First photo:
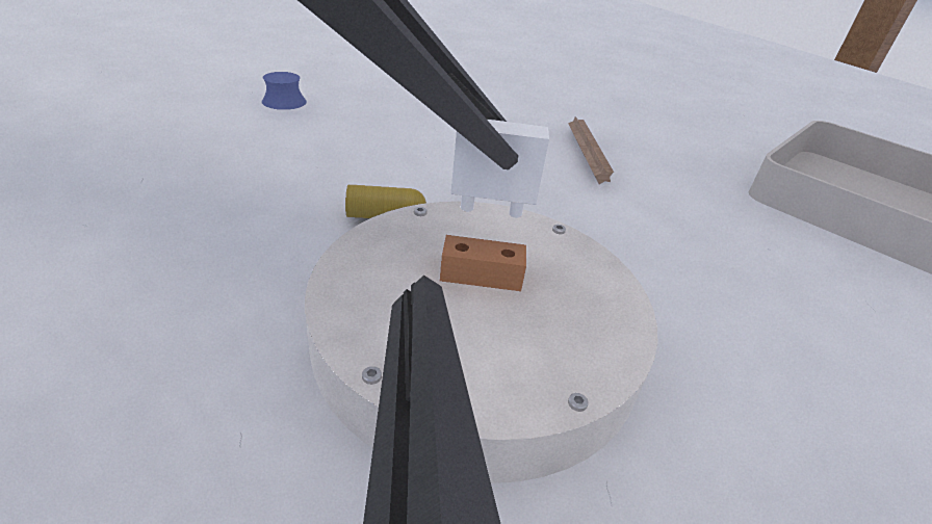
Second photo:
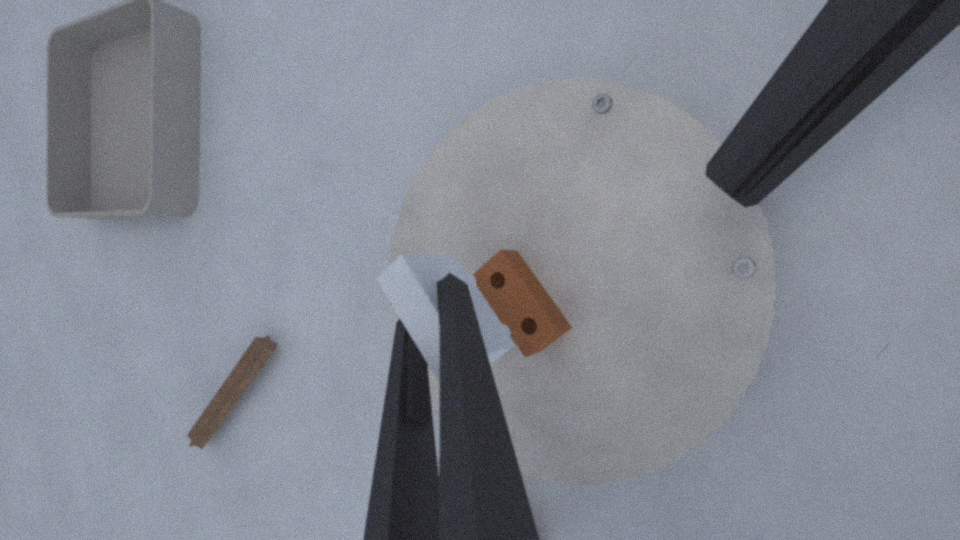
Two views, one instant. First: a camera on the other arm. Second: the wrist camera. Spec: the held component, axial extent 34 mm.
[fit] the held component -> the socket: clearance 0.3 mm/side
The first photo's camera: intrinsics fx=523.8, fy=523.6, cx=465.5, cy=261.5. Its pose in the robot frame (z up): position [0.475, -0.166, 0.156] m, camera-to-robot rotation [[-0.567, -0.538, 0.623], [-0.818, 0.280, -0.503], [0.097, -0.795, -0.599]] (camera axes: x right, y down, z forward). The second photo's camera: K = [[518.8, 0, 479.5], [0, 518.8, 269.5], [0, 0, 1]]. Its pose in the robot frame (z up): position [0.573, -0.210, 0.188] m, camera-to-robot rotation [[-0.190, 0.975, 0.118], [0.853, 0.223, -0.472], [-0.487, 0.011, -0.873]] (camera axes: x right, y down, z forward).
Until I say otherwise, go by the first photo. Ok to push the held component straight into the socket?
Yes. It's lined up and straight, so push it straight in.

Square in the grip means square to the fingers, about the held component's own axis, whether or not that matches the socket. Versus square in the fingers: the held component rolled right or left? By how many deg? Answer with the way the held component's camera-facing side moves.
0°
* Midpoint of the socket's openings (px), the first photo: x=485, y=249
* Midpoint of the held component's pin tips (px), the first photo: x=491, y=212
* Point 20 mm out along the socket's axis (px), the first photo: x=491, y=206
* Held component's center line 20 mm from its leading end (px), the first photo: x=498, y=164
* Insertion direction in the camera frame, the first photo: [-0.10, 0.79, 0.60]
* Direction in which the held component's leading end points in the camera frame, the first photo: [-0.10, 0.79, 0.60]
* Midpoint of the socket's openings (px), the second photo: x=512, y=302
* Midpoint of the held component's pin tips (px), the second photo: x=486, y=306
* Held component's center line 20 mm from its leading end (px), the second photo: x=450, y=312
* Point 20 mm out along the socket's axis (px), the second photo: x=482, y=307
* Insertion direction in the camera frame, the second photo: [0.49, -0.01, 0.87]
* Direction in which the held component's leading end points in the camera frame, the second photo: [0.49, -0.01, 0.87]
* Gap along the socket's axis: 1.73 cm
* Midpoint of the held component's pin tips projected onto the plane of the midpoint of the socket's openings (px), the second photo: x=511, y=303
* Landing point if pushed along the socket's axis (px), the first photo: x=485, y=249
